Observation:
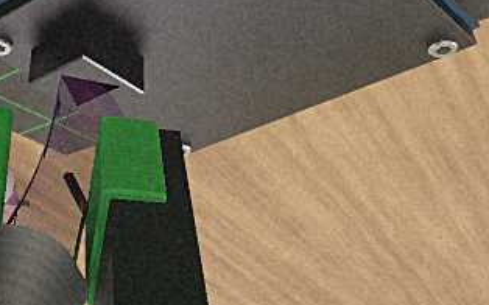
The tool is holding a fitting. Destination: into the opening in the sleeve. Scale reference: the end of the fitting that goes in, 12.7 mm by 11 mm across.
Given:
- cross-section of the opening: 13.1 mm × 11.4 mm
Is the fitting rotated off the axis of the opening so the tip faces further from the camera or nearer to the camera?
Further

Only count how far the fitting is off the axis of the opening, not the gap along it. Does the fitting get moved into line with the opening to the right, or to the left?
left

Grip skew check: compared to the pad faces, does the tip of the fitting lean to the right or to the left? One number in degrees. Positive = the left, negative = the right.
-14

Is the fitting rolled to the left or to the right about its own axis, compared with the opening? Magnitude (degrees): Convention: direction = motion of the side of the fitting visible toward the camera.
25° right

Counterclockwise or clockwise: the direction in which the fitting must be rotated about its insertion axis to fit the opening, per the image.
counterclockwise

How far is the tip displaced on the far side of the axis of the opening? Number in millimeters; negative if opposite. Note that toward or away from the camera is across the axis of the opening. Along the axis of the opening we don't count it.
-8.6

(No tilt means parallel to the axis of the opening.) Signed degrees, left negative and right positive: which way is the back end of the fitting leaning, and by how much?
-13°

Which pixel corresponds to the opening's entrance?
(86, 89)

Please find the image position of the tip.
(96, 88)

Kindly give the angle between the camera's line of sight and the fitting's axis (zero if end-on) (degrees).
54

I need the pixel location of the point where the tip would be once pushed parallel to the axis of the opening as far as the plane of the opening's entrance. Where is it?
(97, 67)

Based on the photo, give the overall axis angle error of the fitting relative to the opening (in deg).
15
